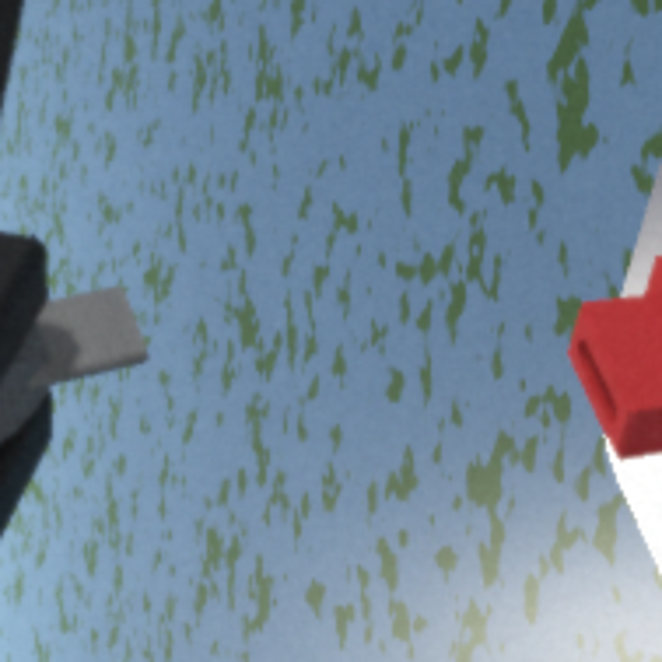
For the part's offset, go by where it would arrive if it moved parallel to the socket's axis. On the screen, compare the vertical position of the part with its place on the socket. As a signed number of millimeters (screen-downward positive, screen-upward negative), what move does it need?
+8 mm

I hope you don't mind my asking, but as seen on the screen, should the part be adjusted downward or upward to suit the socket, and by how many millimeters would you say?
Downward, 8 mm

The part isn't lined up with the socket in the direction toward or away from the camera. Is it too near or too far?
Too far

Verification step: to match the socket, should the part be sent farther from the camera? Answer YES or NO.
NO

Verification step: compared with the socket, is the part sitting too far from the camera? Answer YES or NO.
YES

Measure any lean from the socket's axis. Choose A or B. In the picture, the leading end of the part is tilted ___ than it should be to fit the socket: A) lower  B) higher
B

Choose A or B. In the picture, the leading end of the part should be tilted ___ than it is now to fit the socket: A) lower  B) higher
A
